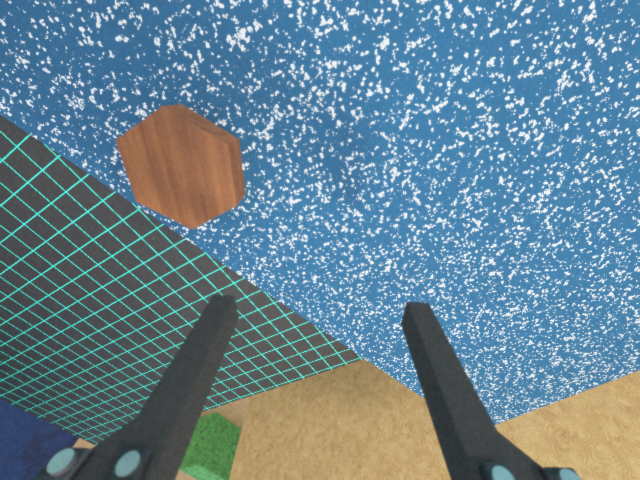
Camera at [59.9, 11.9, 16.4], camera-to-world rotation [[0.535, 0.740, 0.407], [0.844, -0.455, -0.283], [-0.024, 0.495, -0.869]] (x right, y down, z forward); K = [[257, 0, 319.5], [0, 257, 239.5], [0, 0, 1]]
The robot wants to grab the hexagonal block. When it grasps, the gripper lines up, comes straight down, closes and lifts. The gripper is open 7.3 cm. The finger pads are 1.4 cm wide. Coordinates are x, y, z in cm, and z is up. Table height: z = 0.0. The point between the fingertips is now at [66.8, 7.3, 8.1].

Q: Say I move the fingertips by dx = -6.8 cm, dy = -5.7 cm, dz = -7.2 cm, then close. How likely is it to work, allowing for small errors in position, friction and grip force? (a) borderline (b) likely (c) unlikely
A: b

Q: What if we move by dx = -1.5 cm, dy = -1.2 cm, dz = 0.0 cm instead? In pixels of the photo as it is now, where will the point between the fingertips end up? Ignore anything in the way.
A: [277, 300]

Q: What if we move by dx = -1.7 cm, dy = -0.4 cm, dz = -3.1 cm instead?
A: [296, 249]
